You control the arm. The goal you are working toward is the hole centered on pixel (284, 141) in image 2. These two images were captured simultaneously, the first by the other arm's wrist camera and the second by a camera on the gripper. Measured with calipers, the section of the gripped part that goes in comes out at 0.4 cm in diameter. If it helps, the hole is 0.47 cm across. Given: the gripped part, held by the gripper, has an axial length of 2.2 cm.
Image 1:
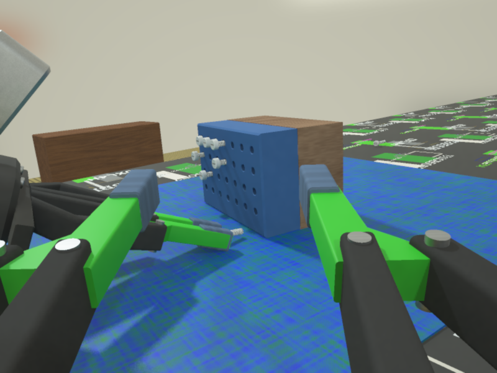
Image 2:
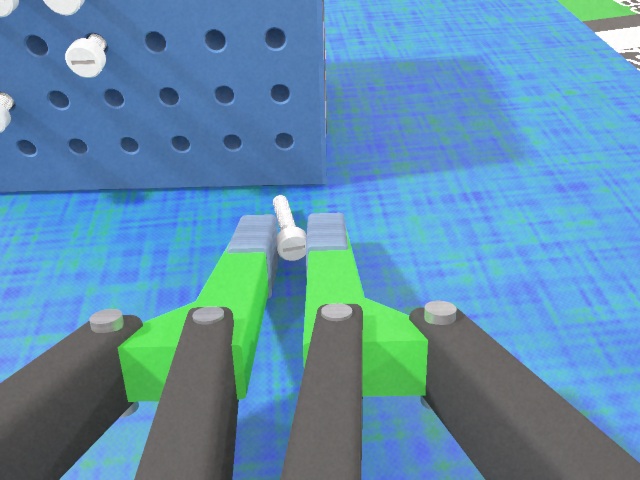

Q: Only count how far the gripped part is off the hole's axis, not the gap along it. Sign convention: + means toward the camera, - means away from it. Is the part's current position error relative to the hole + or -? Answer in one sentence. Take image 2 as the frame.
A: The error is -.

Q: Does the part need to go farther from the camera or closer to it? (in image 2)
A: Closer to the camera, by 12 mm.

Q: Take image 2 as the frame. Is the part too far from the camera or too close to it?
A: Too far from the camera, by 12 mm.

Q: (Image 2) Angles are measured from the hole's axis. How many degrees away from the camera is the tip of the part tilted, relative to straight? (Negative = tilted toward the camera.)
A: 10°

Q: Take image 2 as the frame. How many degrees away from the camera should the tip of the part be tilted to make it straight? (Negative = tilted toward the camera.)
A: -10°

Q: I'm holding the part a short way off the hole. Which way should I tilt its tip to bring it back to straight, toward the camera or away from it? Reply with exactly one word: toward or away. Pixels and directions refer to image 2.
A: toward

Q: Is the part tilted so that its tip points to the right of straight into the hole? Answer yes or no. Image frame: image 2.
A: no

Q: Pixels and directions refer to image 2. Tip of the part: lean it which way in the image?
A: Right
